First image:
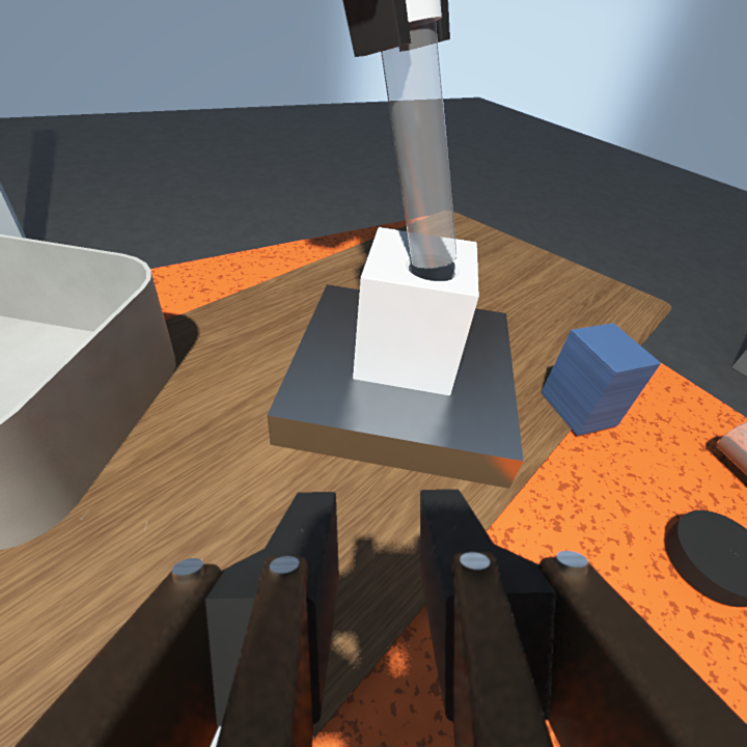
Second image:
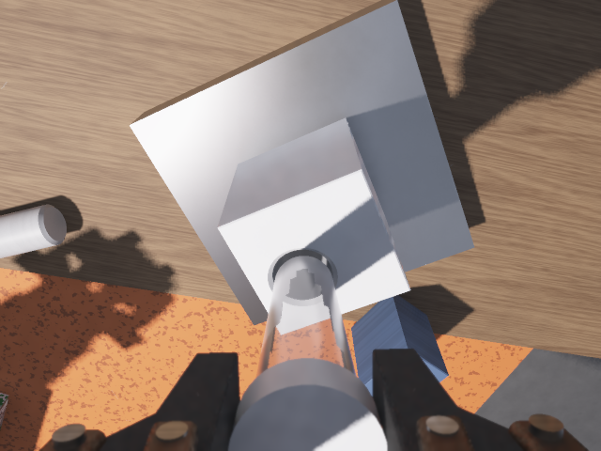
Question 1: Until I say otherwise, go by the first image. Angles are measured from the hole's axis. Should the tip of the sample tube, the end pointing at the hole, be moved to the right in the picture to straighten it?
No
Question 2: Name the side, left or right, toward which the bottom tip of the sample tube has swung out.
right
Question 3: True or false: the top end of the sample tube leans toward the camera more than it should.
False
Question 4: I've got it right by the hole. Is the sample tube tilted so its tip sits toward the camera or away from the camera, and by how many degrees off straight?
Tip toward the camera, 7°
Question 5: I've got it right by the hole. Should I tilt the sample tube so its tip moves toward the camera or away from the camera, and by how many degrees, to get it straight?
Tip away from the camera, 7°
